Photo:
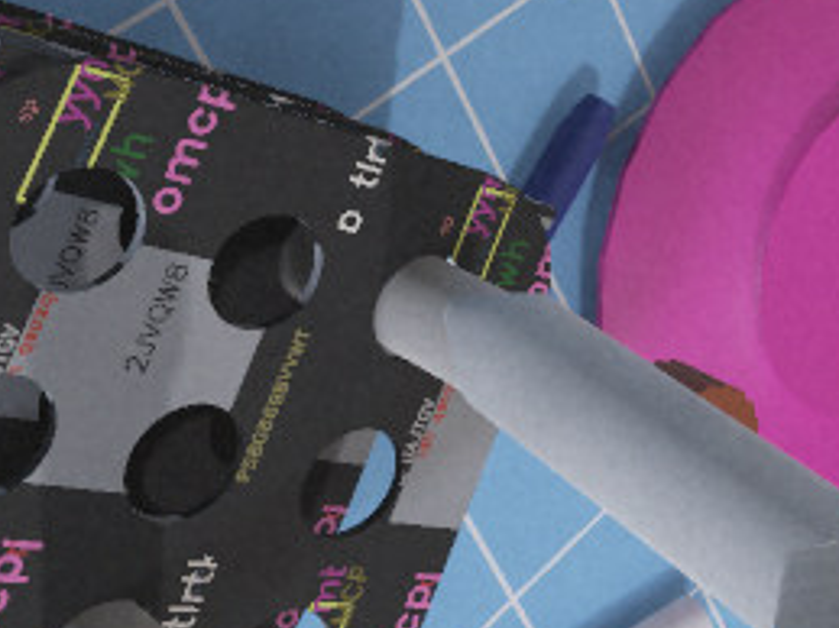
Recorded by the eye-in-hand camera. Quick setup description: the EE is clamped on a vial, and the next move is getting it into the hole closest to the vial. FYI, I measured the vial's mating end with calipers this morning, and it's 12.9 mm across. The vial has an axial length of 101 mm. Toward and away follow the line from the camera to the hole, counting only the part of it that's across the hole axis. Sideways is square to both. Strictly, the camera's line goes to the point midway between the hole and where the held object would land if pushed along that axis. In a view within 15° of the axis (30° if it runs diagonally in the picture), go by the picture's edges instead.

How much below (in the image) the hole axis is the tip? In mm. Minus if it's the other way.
-6

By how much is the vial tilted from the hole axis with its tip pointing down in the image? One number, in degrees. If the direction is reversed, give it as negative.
-5.0

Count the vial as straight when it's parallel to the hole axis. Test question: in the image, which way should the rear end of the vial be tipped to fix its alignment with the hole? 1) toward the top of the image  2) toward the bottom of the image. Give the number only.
1

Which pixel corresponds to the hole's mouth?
[266, 272]

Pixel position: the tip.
[457, 310]

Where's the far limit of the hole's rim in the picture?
[310, 296]

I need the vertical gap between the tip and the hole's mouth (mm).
37 mm

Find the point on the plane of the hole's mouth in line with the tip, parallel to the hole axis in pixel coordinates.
[285, 220]

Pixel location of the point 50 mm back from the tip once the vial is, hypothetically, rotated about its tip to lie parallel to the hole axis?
[776, 478]
